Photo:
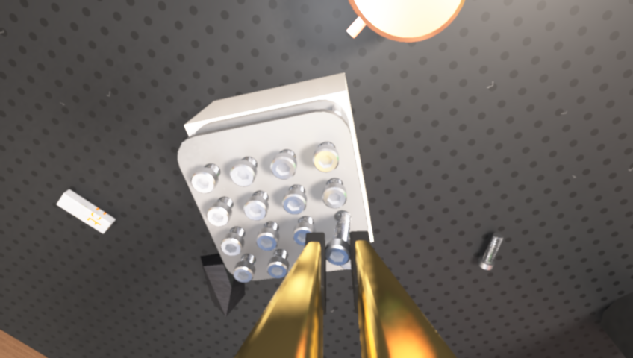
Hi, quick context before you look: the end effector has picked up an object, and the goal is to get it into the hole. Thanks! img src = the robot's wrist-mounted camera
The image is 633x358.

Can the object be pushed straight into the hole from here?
Not yet. Tilt the object's tail end 8° right, pivoting on its leading end. Shift the object 1.6 mm left. Then slide it straight in.
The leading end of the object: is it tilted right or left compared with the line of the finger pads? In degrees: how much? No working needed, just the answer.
Right, 9°
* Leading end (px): (344,217)
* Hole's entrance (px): (342,216)
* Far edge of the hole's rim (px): (342,222)
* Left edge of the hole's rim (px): (334,217)
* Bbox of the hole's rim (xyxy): [334, 210, 349, 222]
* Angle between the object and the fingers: 9°
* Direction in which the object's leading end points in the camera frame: [0.19, -0.47, 0.86]
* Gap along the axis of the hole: 0.6 mm
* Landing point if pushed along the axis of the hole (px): (344,216)
